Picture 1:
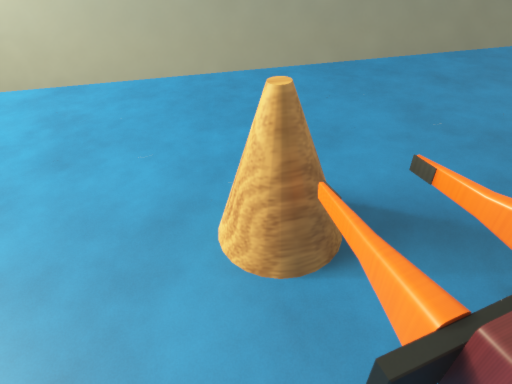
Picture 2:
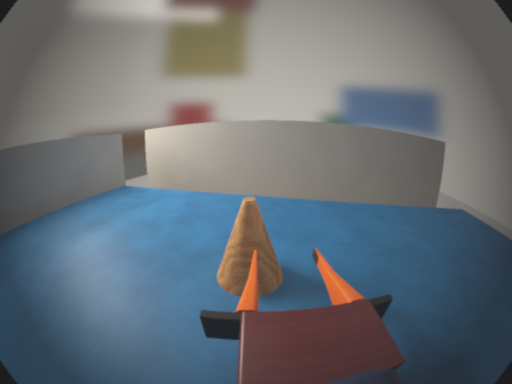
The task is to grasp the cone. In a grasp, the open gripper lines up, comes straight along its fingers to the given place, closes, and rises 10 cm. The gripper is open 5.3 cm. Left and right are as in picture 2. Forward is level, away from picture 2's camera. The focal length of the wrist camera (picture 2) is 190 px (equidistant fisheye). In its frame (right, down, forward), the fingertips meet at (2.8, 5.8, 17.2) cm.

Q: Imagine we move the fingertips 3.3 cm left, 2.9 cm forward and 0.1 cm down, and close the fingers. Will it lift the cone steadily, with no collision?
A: Yes.

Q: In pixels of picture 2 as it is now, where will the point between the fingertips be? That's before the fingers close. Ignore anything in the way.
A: (251, 239)

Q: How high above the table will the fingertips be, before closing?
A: 5.3 cm
